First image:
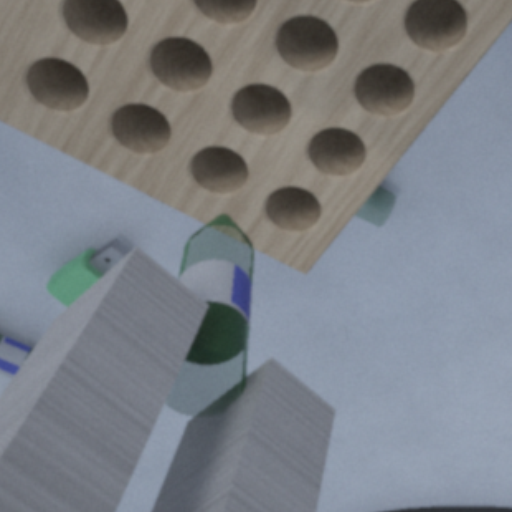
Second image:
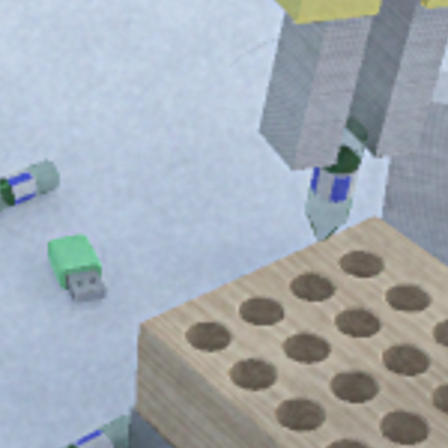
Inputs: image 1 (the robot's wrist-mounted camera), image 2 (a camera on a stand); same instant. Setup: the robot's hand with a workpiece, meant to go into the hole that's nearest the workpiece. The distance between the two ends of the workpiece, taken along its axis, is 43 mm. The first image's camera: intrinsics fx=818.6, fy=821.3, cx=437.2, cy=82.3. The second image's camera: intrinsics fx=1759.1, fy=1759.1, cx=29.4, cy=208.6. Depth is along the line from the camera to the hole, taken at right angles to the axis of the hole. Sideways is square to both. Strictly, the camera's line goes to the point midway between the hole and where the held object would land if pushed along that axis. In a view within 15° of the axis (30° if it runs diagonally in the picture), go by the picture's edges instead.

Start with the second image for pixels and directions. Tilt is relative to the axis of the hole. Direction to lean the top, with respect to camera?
Away from the camera.

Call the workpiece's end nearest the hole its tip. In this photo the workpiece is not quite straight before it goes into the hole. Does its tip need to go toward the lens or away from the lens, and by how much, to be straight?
Toward the lens, 10°

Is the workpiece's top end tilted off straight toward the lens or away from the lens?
Toward the lens, 10 degrees.

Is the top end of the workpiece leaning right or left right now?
Right

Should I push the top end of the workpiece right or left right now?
Left
